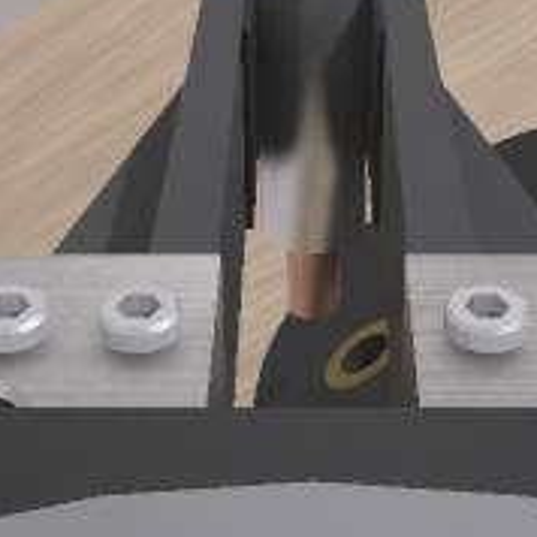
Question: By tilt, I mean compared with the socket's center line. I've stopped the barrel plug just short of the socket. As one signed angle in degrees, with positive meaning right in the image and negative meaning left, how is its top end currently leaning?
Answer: 30.6°
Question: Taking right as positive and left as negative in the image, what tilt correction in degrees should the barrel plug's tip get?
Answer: 30.6°
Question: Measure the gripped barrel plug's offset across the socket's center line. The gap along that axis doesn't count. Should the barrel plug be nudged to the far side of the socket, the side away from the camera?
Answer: No
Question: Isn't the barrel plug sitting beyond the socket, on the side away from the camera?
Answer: Yes
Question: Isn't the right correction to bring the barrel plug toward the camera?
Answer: Yes
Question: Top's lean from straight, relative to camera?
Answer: 17.3° toward the camera.
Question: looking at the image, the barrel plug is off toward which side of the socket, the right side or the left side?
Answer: the left side
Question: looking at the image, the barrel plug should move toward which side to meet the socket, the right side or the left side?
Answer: the right side
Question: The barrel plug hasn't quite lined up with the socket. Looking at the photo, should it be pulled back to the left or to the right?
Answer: It should be pulled back to the right.
